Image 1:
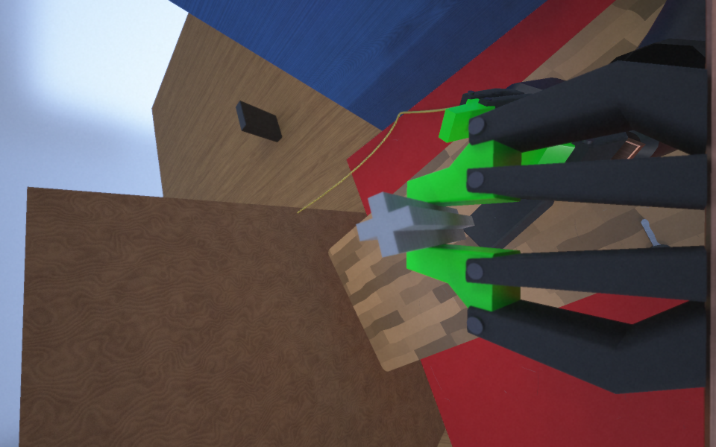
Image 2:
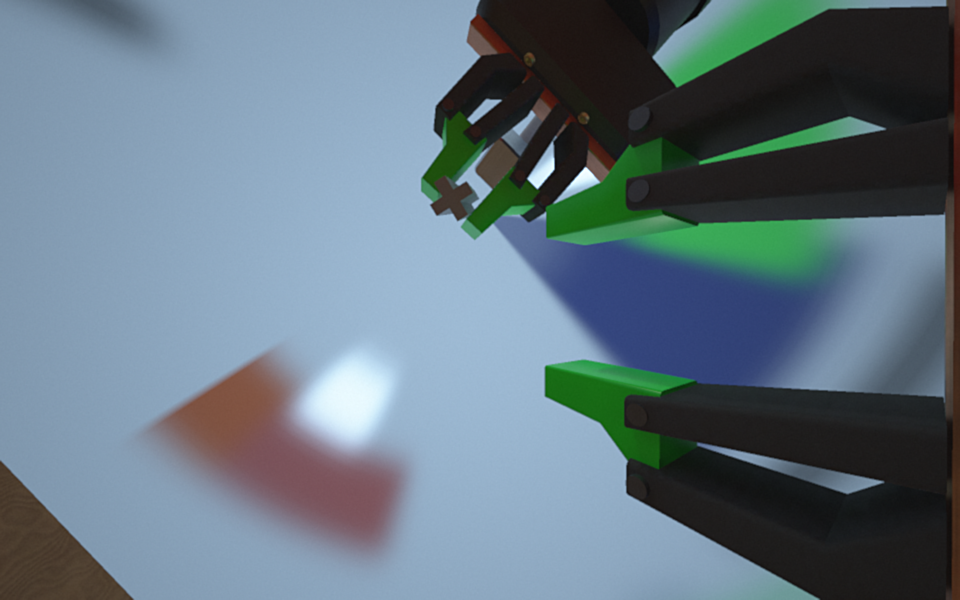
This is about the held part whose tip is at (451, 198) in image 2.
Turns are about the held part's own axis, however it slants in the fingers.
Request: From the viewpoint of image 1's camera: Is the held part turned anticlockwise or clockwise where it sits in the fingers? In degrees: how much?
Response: anticlockwise, 16.7°
